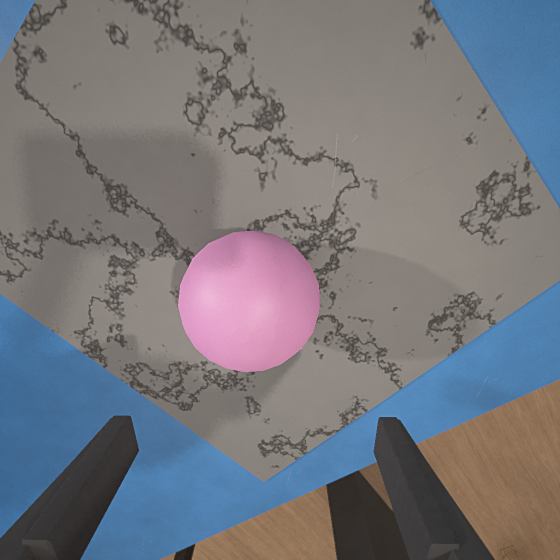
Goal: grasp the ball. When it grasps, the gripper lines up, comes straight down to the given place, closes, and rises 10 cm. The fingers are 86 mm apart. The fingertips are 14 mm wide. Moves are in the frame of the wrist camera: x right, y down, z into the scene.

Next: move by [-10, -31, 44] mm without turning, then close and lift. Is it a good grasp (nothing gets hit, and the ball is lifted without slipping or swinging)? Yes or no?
Yes

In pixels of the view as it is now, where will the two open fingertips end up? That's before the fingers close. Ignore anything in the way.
[162, 326] and [326, 327]

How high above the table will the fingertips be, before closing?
35 mm

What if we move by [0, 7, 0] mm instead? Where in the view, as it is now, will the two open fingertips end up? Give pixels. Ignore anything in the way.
[136, 452] and [375, 453]

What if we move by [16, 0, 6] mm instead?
[186, 423] and [411, 424]

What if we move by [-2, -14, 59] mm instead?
[186, 352] and [336, 352]

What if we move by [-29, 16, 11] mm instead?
[77, 457] and [292, 459]
